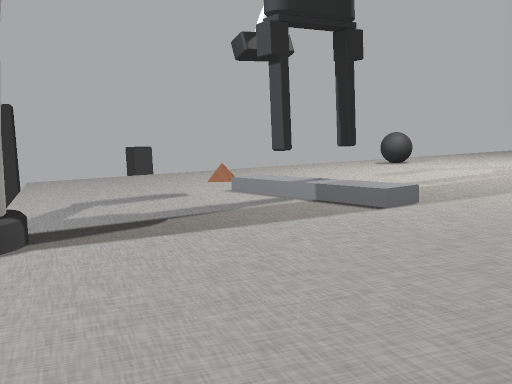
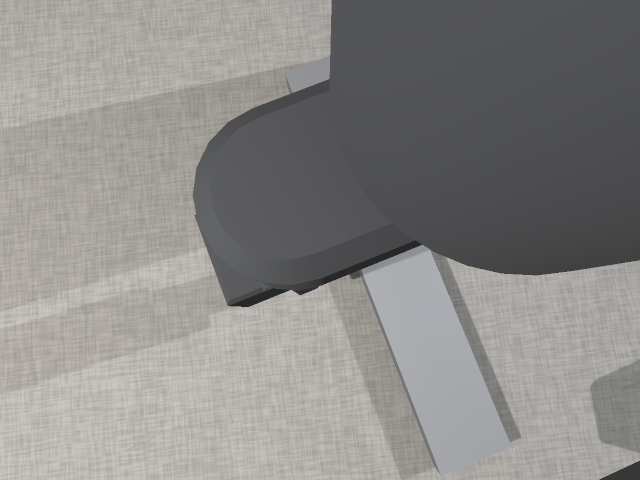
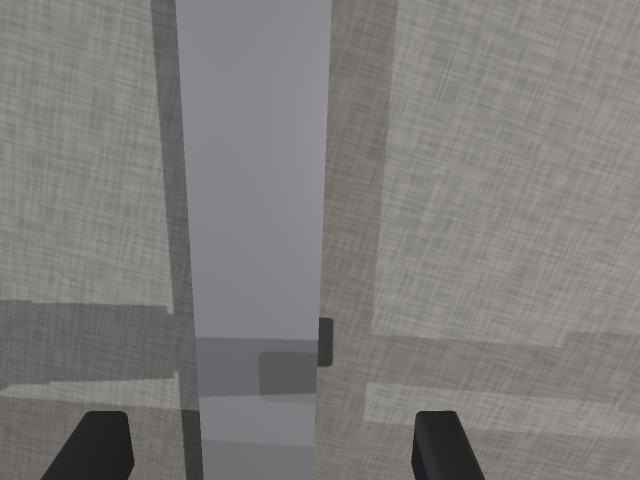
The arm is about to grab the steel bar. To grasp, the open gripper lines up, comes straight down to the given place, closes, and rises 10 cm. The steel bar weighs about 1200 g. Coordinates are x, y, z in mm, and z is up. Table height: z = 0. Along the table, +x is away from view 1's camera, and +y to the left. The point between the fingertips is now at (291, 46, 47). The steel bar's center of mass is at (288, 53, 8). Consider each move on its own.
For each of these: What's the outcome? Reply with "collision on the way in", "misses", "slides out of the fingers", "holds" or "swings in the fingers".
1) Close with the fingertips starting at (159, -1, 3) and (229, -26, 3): slides out of the fingers
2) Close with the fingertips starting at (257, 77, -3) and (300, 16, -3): collision on the way in
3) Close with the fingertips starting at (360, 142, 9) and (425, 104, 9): slides out of the fingers
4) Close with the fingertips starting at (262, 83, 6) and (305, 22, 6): holds
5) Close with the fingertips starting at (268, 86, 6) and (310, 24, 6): holds
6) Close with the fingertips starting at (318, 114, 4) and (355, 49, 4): swings in the fingers
